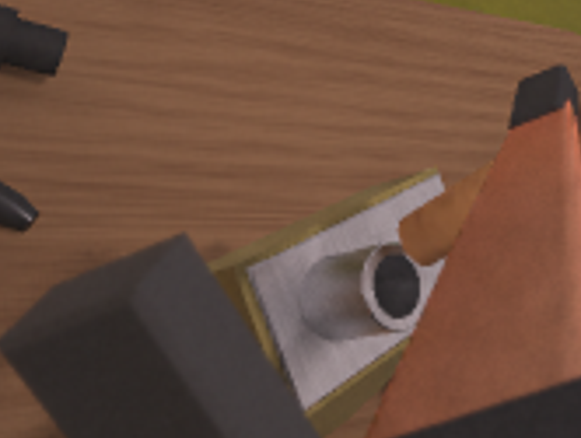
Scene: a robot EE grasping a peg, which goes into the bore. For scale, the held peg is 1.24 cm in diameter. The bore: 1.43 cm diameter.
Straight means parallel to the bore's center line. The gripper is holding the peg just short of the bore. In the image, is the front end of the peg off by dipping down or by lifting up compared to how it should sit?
down
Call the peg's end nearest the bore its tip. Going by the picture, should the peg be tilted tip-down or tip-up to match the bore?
tip-up
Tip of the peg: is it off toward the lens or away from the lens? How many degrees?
Toward the lens, 8°
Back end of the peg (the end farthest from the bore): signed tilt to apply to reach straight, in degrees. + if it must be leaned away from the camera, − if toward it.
-8°
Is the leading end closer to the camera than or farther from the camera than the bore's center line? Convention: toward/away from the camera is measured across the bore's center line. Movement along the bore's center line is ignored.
Farther
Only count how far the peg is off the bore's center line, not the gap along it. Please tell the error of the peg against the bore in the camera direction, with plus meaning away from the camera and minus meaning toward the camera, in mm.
+3.1 mm
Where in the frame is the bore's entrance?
(397, 285)
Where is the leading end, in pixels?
(418, 240)
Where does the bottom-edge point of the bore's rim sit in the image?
(403, 318)
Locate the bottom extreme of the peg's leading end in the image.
(429, 266)
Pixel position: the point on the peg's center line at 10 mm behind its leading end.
(451, 220)
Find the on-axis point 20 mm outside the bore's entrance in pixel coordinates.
(463, 272)
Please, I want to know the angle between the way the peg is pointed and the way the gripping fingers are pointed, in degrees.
83°
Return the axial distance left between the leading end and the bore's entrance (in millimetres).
5.8 mm
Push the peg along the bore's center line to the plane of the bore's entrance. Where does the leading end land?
(400, 245)
